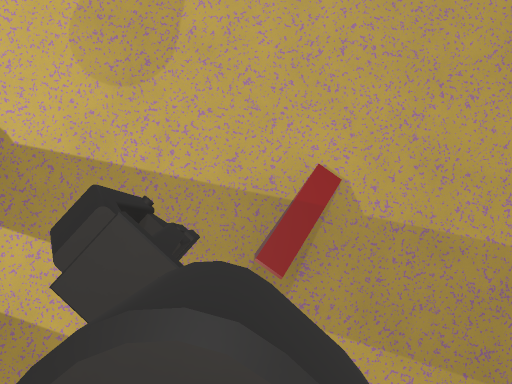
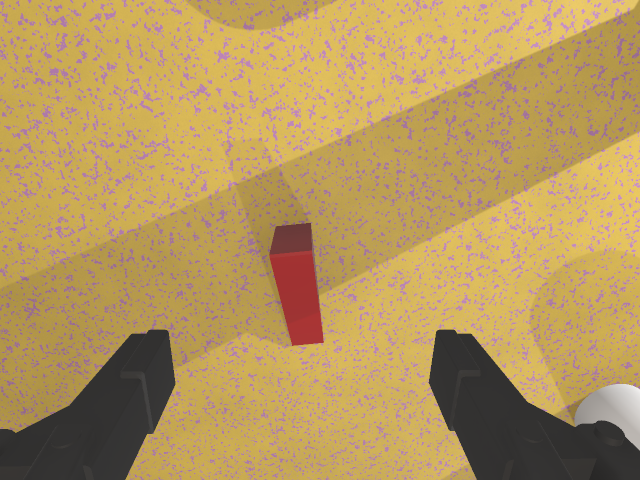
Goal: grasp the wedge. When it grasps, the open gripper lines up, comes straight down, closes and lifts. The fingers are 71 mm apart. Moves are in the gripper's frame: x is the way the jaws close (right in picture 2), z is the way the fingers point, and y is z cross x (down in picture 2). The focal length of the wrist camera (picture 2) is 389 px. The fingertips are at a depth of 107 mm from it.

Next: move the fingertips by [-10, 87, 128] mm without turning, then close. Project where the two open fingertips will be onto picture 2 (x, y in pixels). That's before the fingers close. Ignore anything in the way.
[234, 343] and [342, 343]

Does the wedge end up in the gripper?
No
